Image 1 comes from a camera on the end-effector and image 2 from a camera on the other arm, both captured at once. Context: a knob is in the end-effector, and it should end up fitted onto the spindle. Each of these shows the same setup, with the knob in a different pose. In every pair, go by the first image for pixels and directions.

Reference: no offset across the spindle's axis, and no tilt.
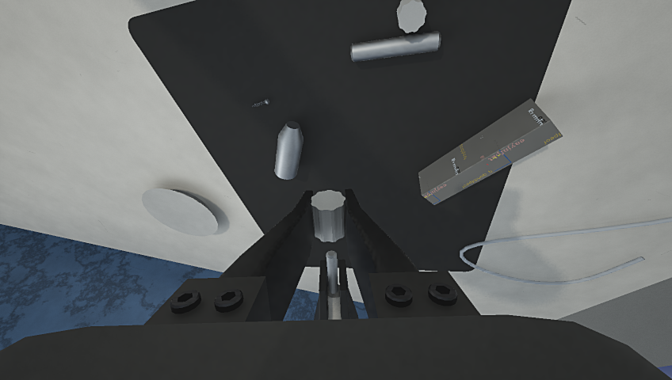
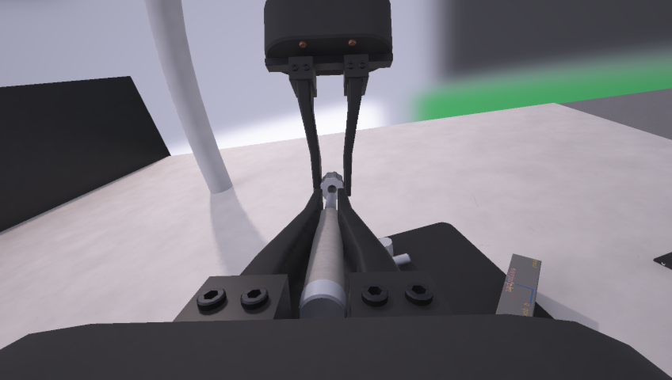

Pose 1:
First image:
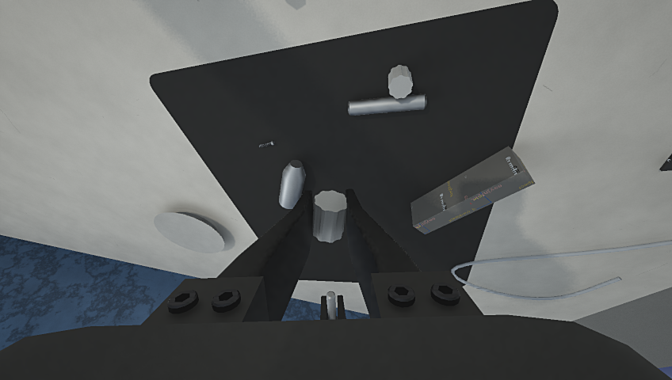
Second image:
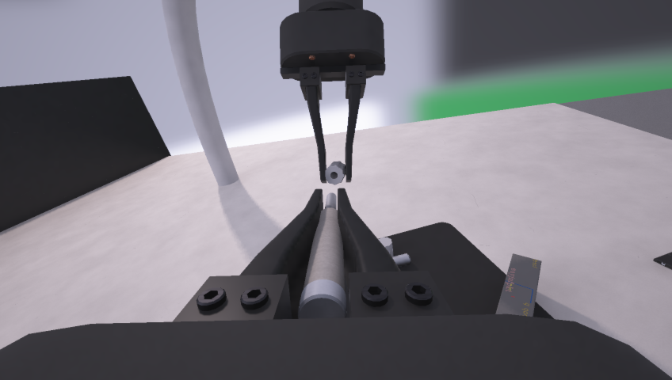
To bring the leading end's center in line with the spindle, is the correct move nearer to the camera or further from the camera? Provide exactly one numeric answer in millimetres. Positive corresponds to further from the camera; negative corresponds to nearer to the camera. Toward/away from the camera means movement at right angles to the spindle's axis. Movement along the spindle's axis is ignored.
1.1
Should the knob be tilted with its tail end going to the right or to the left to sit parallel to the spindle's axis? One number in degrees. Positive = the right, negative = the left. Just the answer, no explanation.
-9
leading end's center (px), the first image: (327,231)

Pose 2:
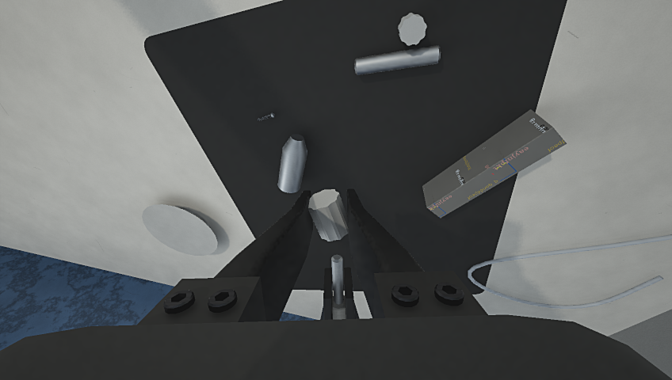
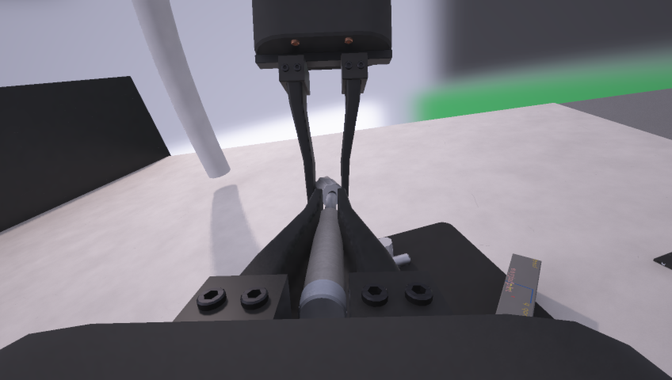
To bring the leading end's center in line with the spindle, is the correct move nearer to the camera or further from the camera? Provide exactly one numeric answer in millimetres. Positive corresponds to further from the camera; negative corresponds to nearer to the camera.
-3.7
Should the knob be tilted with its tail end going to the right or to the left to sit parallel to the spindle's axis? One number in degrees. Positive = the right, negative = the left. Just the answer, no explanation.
17
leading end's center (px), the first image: (335,230)

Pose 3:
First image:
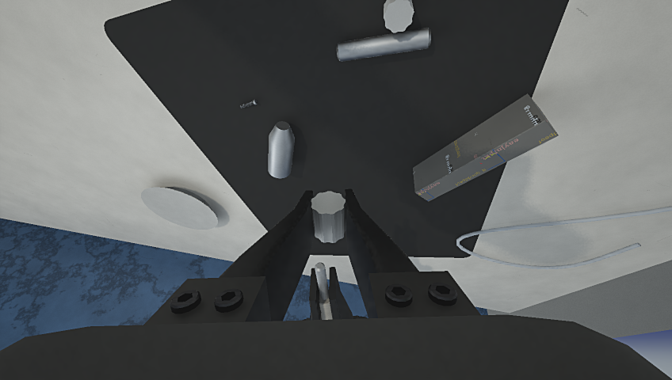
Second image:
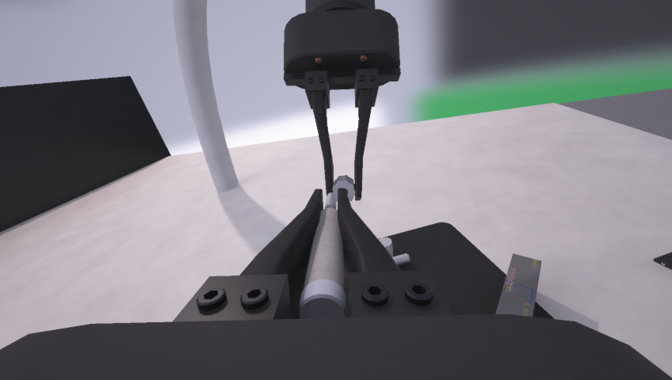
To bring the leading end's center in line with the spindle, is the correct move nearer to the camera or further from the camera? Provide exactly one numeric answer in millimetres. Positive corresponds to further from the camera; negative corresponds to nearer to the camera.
-3.4
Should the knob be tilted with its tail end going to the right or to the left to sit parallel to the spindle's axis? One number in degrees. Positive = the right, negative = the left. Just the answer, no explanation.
-2
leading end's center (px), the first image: (329,231)
